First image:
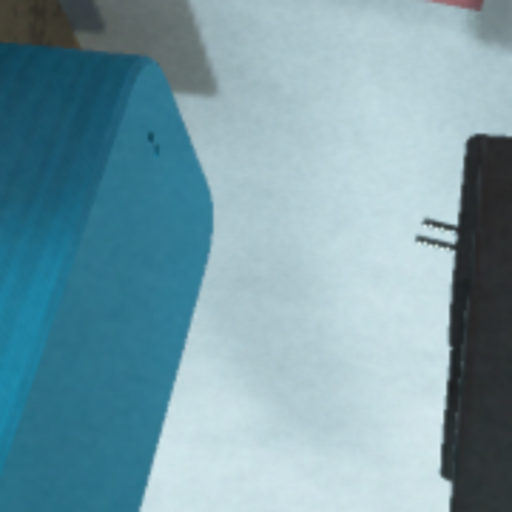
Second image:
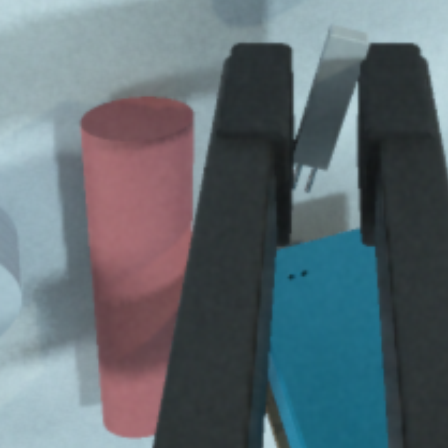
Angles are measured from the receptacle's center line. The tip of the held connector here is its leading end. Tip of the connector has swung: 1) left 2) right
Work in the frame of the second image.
1
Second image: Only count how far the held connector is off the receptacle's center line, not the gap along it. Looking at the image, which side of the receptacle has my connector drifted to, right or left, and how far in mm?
Right, 2 mm
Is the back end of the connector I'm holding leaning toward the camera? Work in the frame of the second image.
No.
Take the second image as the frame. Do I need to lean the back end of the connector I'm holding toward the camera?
Yes.
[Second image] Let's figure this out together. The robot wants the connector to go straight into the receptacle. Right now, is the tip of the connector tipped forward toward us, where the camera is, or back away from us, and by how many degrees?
Forward toward us, 5 degrees.
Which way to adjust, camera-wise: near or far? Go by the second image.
Far.
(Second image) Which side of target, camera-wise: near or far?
Near.
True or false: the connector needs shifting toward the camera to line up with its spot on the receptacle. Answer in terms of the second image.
False
